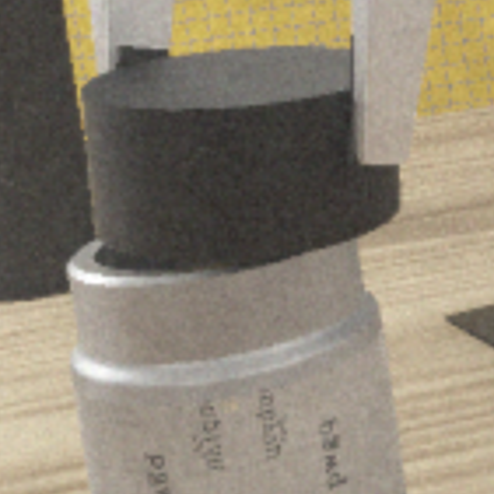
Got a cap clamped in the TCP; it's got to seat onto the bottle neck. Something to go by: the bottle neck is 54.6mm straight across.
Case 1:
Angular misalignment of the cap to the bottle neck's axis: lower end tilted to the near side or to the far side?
Far side
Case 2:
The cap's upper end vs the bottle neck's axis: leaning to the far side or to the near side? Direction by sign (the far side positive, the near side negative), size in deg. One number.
-4
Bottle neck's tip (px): [212, 235]
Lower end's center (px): [250, 213]
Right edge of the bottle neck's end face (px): [346, 211]
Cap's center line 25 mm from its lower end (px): [239, 86]
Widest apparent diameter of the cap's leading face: 308 px
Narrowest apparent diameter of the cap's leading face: 86 px
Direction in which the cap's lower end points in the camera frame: [0.06, 0.98, 0.17]
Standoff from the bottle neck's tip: 0.29 cm
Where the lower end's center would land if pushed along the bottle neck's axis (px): [252, 228]
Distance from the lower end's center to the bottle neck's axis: 0.78 cm
